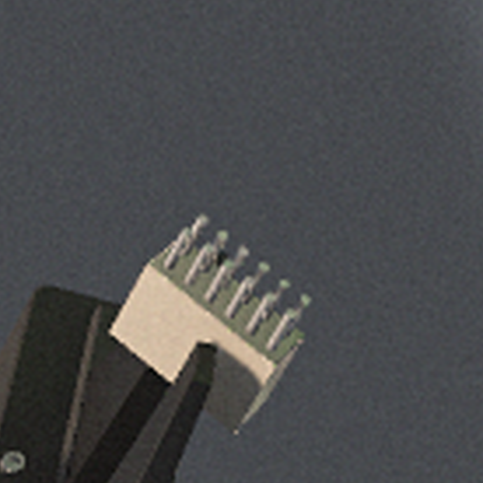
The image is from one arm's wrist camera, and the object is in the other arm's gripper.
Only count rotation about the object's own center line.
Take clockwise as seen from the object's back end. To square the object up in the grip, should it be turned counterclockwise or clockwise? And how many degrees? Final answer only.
31 deg clockwise
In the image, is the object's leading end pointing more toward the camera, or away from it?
toward
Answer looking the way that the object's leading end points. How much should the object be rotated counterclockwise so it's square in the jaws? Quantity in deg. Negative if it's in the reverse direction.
-31
